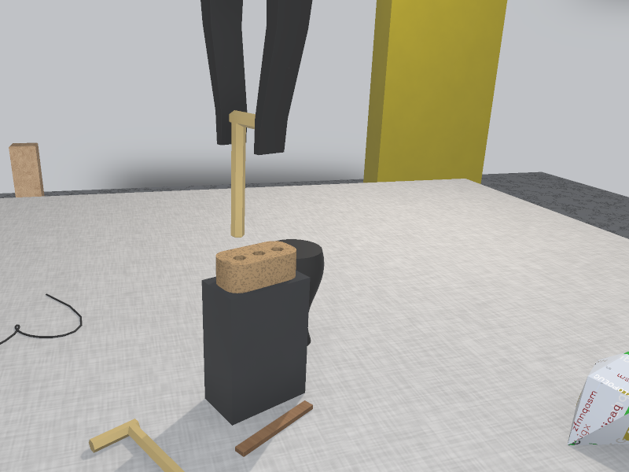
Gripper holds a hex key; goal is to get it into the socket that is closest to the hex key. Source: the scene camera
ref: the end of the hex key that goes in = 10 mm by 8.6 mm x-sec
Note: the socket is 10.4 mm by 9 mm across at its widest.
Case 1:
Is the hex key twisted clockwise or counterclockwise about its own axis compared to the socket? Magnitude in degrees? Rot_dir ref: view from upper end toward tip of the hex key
Hard to tell from this view: somewhere between 9° clockwise and 25° counterclockwise. I'd look again from closer, or from another side.
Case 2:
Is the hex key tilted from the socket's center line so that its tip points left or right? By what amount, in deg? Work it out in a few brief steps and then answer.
Tip at (237, 235)
50 mm back along its center line: (238, 168)
If it were straight, that would be at (237, 168)
The difference has a component of 0.9 px right
At about 1.43 px/mm, that's 0.9 / 1.43 = 0.6 mm
Its upper end leans asin(0.6 / 50) = 1° that way, so its tip points left
Final answer: Left, 1°
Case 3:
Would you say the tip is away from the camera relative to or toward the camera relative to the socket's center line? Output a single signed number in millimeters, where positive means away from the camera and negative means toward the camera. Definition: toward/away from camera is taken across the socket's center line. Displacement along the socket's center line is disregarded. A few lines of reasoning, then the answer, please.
Tip at (237, 235), socket at (239, 257)
Gap along the axis ≈ 15.5 mm
Pushed straight in, it lands at (237, 255)
Its miss has a component of 1.8 px away from the camera
Scale that way ≈ 0.48 px/mm
Offset = 1.8 / 0.48 = 3.8 mm
Final answer: 3.8
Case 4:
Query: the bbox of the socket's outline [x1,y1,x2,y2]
[232, 255, 246, 259]
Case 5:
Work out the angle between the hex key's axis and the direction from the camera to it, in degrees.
70°
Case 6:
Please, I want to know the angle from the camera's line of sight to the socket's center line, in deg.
69°
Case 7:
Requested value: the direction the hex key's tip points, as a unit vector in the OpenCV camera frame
[-0.05, 0.94, 0.34]
